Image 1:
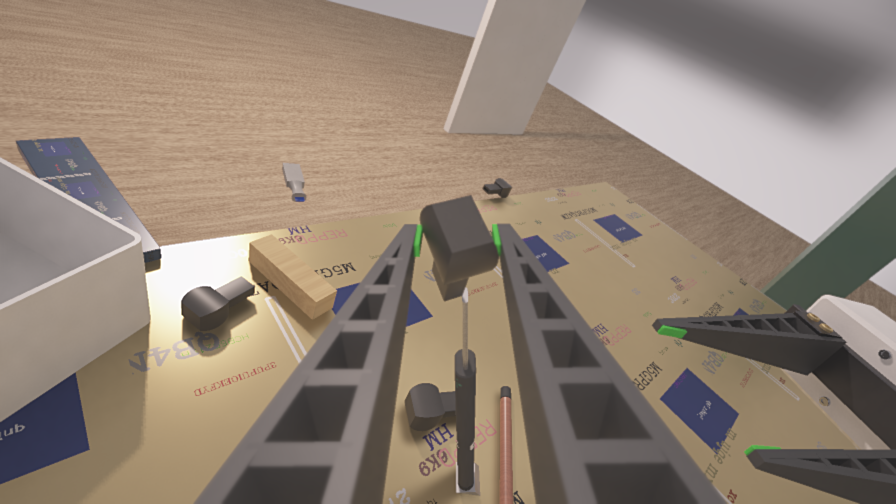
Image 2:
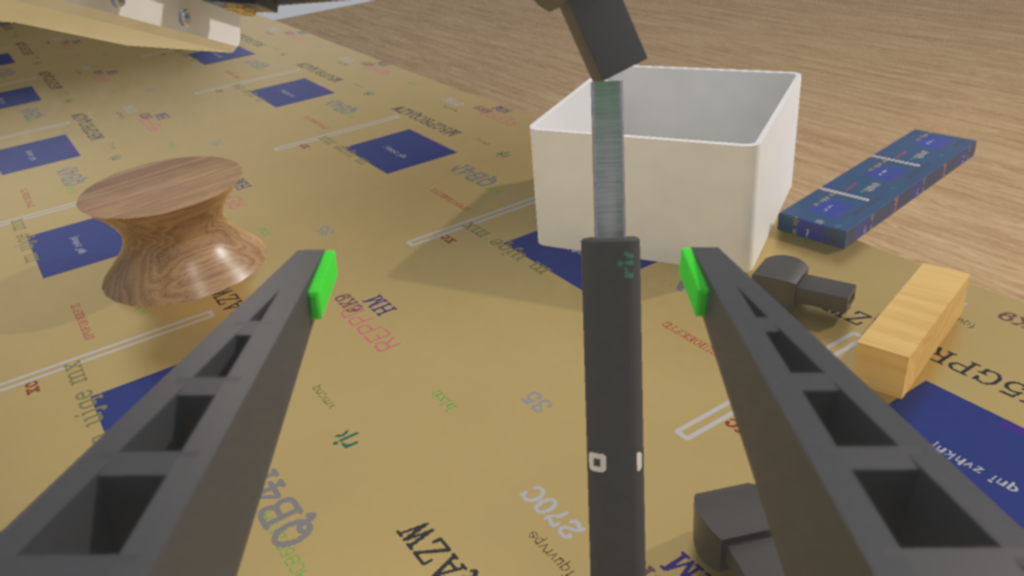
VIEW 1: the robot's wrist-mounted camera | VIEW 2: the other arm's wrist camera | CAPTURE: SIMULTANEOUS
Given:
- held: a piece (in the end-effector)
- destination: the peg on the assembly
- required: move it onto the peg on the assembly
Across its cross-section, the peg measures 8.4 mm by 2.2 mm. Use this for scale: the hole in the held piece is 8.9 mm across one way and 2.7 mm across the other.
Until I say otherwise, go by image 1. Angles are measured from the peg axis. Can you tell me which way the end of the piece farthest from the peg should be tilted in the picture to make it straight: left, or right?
Left

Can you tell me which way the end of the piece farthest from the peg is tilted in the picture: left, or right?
Right

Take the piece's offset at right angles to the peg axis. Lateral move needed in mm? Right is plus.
6.7 mm

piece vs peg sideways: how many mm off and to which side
6.7 mm, left

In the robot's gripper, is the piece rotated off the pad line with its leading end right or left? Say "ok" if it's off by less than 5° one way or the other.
left

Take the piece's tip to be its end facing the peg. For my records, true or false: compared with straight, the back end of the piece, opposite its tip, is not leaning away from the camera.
True

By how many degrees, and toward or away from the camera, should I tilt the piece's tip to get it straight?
23 degrees, toward the camera.

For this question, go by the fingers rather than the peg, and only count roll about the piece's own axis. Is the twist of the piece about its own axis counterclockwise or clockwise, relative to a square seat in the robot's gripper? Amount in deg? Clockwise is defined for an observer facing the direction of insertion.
counterclockwise, 21°

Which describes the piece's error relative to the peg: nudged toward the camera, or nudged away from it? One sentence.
It's nudged away from the camera.

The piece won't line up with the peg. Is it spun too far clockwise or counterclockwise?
It's spun 22° too far counterclockwise.

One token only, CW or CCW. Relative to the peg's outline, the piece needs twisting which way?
CW
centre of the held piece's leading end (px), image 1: (447, 282)
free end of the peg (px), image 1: (464, 294)
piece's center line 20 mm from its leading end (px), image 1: (453, 257)
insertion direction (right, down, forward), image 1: [0.01, 0.80, 0.59]
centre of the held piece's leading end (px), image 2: (620, 71)
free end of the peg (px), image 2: (606, 81)
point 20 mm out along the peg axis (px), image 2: (604, 1)
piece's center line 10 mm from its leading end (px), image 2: (605, 36)
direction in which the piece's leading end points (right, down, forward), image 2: [0.43, 0.87, 0.23]
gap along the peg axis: 2.9 mm
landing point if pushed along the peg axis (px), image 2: (620, 82)
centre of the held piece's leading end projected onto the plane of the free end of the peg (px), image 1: (447, 288)
